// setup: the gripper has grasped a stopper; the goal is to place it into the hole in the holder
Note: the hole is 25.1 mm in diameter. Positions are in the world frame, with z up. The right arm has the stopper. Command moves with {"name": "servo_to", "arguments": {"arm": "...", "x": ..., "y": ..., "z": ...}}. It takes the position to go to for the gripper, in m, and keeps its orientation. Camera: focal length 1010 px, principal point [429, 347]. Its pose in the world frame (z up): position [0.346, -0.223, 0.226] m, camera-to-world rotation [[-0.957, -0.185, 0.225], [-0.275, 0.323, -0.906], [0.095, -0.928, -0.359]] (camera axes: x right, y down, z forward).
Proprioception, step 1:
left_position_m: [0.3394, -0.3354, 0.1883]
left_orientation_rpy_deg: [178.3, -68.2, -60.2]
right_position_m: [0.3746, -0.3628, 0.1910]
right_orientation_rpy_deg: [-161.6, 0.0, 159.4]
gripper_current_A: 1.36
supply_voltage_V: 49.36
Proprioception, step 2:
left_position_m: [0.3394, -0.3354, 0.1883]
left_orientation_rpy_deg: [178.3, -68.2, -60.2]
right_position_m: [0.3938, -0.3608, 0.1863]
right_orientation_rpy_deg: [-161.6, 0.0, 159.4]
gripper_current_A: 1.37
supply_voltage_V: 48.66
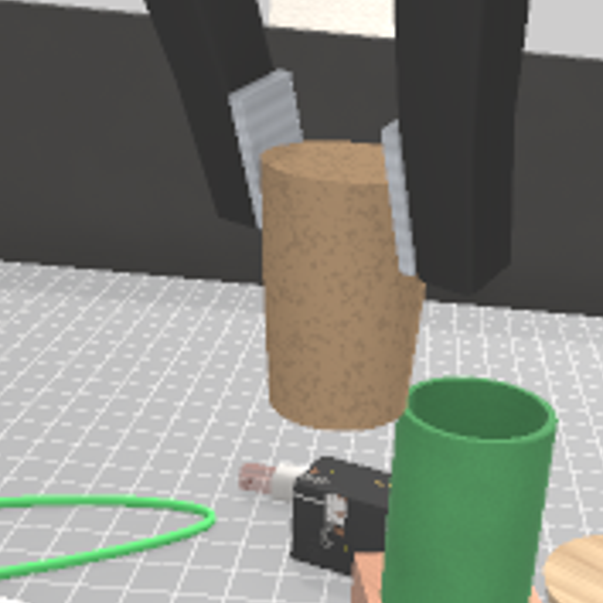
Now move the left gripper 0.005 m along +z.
{"name": "servo_to", "arguments": {"arm": "left", "x": 0.3394, "y": -0.3354, "z": 0.1933}}
